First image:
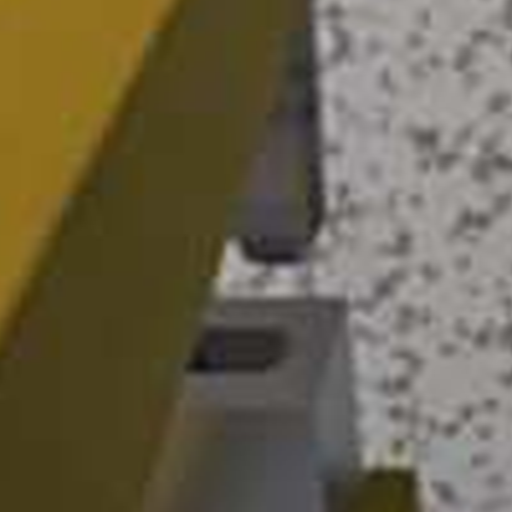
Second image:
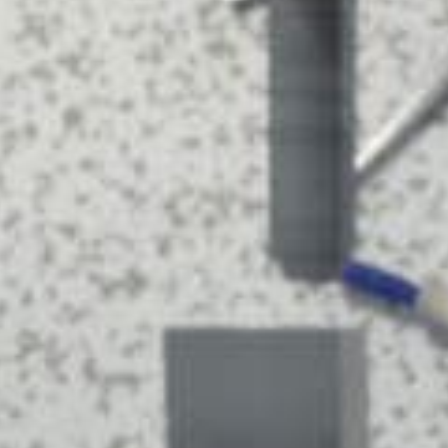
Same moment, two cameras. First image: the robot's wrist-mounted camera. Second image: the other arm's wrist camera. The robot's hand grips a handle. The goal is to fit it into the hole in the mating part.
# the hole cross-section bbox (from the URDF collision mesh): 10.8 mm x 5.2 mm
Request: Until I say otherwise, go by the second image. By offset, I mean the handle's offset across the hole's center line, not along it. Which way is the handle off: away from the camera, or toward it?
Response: away
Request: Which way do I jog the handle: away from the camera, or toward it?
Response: toward
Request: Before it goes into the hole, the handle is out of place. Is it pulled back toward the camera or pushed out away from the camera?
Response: Pushed out
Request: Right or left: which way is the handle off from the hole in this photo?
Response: It's off to the right.
